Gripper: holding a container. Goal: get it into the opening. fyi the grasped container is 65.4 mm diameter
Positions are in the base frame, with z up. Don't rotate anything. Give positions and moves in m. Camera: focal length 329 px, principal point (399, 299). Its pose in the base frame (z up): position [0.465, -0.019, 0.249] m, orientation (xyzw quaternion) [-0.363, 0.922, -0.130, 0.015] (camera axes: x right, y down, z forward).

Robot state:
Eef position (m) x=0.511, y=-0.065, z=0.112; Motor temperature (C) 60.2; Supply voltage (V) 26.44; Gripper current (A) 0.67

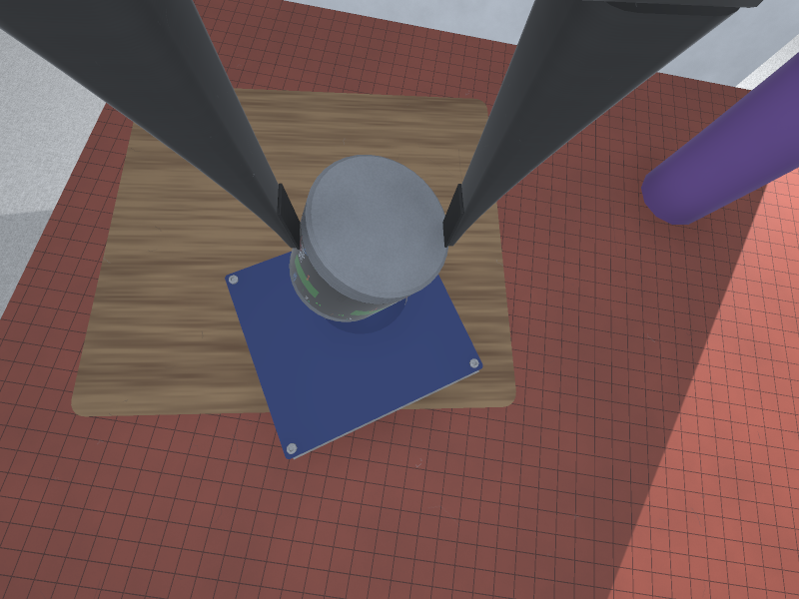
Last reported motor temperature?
60.2 C
